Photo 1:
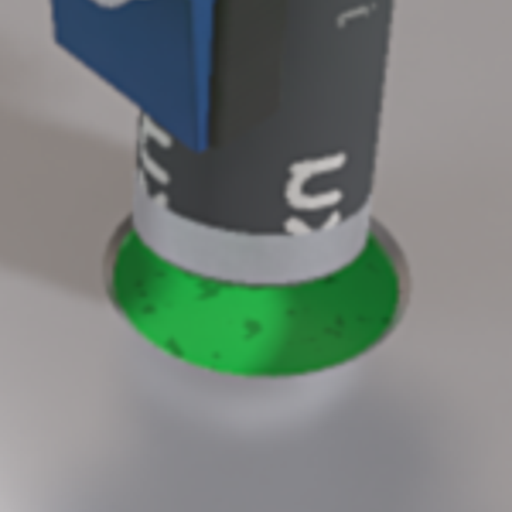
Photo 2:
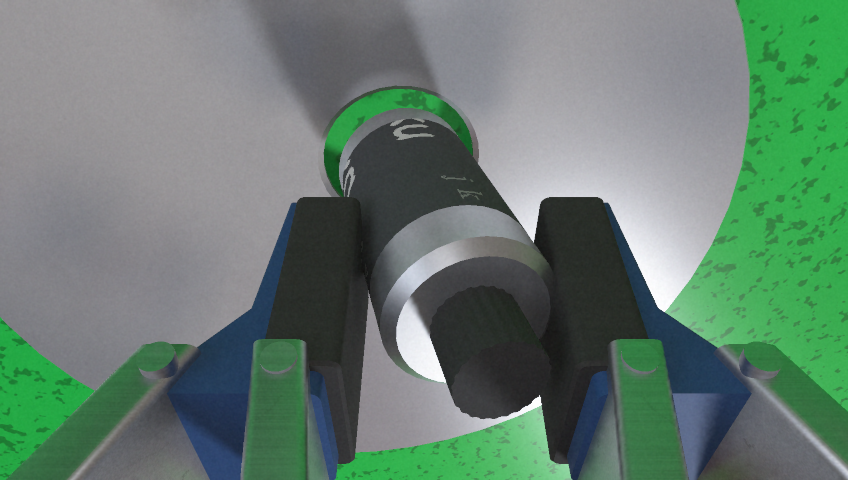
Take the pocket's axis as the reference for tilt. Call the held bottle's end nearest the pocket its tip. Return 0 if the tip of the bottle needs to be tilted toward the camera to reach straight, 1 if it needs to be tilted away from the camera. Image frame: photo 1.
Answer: 1

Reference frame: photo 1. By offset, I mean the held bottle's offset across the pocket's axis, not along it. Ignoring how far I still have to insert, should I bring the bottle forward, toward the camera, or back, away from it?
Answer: I should bring it forward.

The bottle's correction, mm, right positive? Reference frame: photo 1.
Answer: 1.3 mm

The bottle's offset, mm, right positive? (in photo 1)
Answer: -1.3 mm

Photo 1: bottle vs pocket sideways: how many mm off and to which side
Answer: 1.3 mm, left
